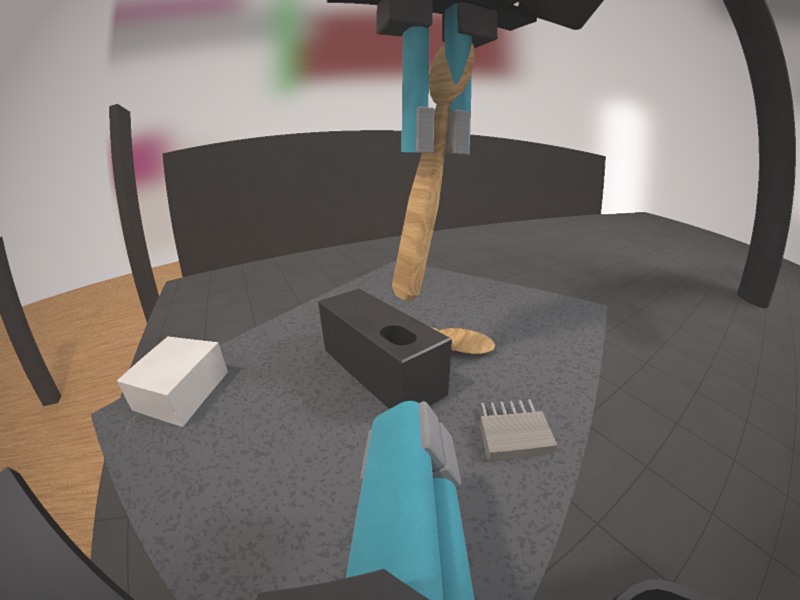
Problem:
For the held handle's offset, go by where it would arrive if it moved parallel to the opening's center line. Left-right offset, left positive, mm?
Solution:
-3.4 mm

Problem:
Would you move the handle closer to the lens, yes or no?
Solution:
Yes

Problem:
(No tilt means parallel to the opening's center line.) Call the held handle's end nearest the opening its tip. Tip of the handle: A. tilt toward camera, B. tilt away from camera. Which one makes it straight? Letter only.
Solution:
B

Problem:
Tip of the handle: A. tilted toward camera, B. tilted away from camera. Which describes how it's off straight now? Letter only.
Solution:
A

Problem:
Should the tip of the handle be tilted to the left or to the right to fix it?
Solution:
The tip should be tilted to the right.
